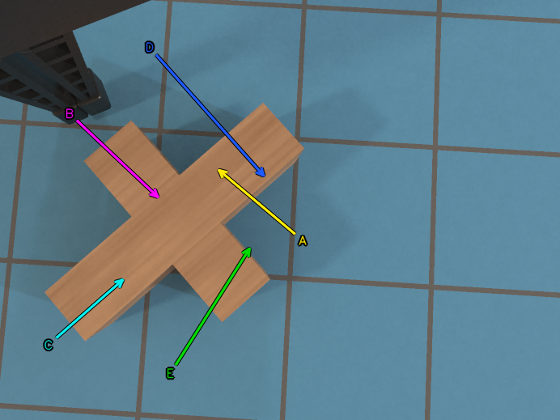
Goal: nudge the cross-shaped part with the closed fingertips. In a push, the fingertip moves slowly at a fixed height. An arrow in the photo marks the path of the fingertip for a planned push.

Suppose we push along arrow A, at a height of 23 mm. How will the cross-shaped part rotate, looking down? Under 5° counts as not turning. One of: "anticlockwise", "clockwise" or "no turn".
anticlockwise
